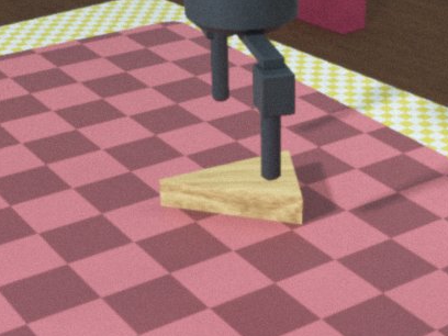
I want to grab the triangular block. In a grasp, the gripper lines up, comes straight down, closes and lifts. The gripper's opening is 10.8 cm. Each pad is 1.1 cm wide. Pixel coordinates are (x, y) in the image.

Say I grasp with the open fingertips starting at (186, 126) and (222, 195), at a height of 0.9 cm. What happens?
A finger hits the triangular block on the way in.
